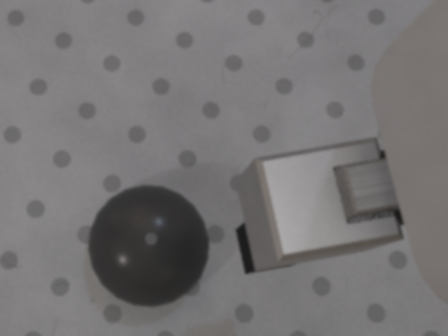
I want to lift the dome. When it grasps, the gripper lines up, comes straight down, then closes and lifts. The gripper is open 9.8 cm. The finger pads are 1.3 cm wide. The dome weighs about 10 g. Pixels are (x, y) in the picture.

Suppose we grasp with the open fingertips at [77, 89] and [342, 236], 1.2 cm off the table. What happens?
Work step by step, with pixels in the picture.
Way in: clear.
Between the pads: nothing. They close 0.9 cm to the side of it.
Answer: The fingers miss it, and close on air.
